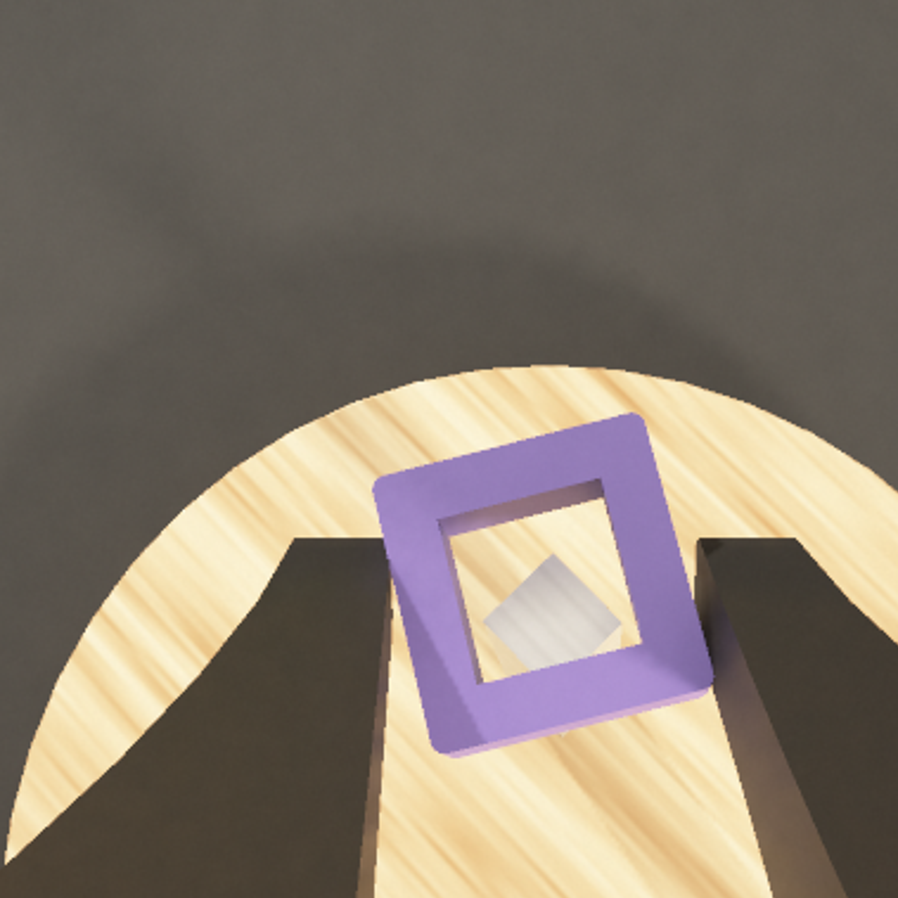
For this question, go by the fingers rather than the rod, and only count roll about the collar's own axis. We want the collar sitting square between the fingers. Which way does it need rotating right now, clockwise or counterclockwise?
It needs rotating clockwise, by 13°.
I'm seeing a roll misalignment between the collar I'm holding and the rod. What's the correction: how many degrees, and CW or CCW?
30° CCW
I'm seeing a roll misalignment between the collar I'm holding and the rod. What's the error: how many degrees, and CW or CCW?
30° CW
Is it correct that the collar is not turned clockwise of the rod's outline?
No
